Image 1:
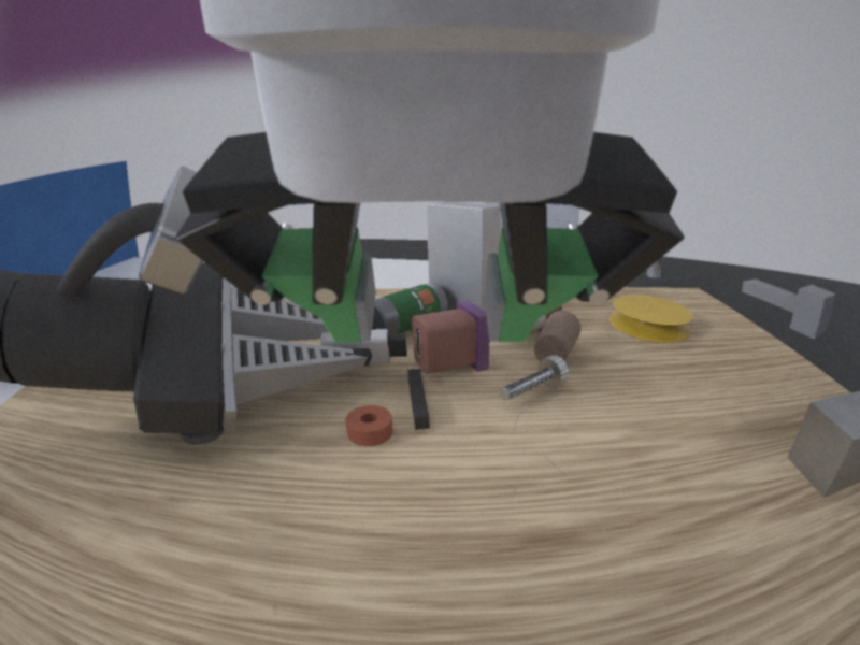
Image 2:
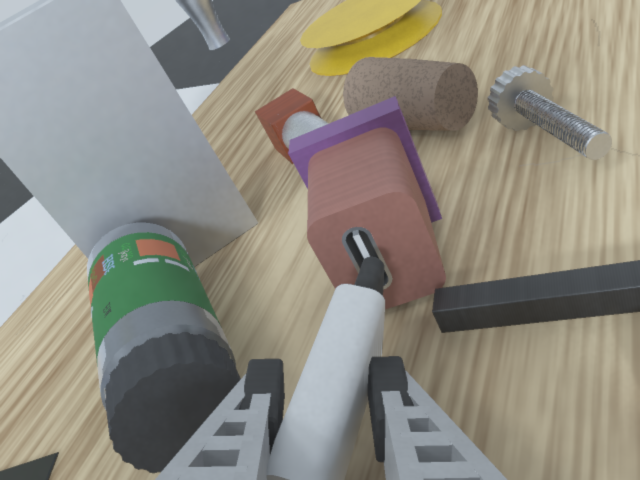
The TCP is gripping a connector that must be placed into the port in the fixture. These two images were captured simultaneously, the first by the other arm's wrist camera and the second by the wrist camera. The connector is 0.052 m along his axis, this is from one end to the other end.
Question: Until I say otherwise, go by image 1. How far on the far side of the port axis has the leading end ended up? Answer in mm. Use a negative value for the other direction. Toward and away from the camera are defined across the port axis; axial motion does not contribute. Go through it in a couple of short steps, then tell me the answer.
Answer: Image 1: leading end at (406, 345), port at (418, 342)
Image 2: leading end at (373, 283), port at (367, 260)
Let g be the gap along the axis, d the offset away from image 1's camera, and s the offset downward in image 1
s ≈ 0.9 mm
In image 1 it looks 7.8 mm out along the axis: 0.95 g + 0.3 d = 7.8
In image 2 it looks 0.7 mm across the axis (right is positive): -0.74 d + 0.67 s = 0.7
Solving: g = 8.3 mm, d = -0.1 mm
Answer: -0.1

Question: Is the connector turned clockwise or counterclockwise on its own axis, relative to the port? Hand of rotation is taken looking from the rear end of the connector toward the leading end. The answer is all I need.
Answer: clockwise

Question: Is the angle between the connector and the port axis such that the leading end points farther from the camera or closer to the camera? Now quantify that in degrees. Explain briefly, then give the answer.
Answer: If it were straight, the connector would be seen about 74° from end-on
It's seen about 93° from end-on
Its rear end leans 93 - 74 = 19° farther from the camera, so its leading end points closer to the camera
Answer: closer, 19 degrees

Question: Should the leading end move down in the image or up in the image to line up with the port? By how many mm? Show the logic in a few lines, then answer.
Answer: Leading end at (406, 345), port at (418, 342)
Gap along the axis ≈ 8.2 mm
Pushed straight in, it lands at (418, 343)
Its miss has a component of 1.4 px down in the image
Scale that way ≈ 1.58 px/mm
Offset = 1.4 / 1.58 = 0.9 mm
Answer: up, 0.9 mm

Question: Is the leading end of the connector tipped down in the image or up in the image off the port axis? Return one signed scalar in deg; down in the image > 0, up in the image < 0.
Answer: 8

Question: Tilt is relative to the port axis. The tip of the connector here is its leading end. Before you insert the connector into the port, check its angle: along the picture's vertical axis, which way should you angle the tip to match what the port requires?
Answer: Up

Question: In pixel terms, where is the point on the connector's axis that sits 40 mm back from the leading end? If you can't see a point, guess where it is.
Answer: (343, 347)

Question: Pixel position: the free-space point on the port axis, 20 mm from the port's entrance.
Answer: (388, 347)

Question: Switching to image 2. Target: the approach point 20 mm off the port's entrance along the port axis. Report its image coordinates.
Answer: (374, 318)

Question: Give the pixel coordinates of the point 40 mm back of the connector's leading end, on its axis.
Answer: (318, 441)

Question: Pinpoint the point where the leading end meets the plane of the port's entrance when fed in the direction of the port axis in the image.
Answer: (370, 261)

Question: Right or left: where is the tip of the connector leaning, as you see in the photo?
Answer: right

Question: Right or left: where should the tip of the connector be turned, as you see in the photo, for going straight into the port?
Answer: left

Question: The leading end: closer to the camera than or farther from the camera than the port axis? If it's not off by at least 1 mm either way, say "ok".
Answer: ok
